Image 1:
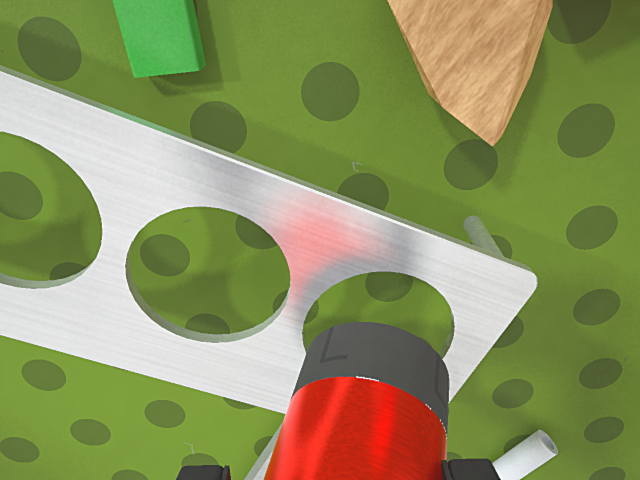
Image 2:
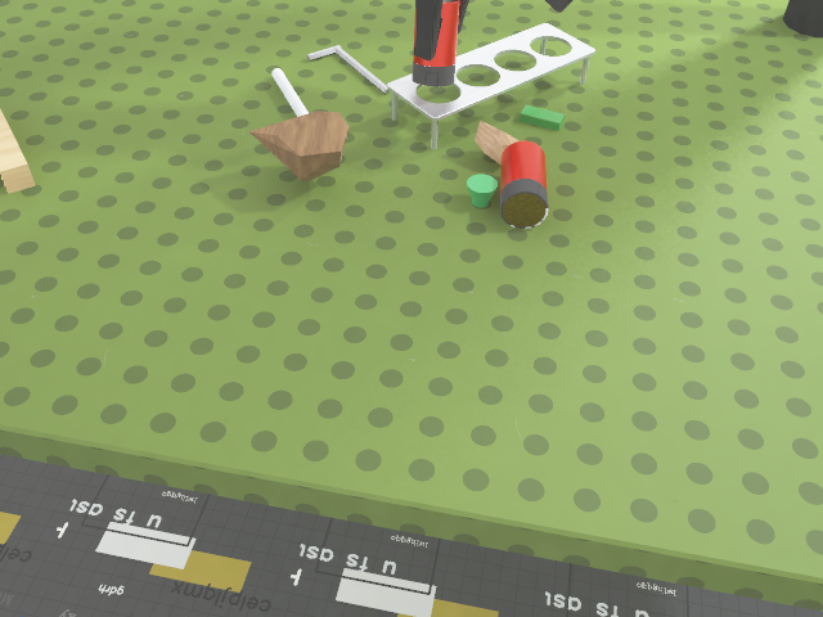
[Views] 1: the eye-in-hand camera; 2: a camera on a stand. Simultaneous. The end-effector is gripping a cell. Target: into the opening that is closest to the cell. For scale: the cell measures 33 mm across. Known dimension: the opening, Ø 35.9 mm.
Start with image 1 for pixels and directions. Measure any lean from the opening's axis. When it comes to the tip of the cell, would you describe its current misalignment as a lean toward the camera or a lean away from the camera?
Toward

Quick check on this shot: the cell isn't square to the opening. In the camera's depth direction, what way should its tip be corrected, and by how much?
Away from the camera, 4°

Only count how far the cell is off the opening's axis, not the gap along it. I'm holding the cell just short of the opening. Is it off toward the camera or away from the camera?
It's off away from the camera.

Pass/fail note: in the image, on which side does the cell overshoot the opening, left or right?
Left

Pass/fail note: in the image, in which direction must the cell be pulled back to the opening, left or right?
Right

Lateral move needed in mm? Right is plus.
2.0 mm

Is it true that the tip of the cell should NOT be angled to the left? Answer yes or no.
no

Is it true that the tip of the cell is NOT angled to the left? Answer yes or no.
yes

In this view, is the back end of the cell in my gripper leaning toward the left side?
Yes
